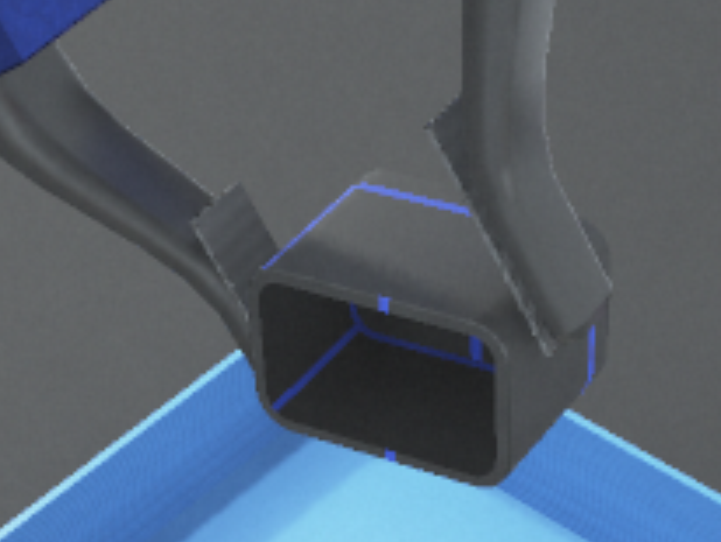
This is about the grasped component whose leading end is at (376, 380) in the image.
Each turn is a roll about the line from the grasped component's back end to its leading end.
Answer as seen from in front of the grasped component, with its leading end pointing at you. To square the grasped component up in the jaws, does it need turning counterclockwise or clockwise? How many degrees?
counterclockwise, 31 degrees
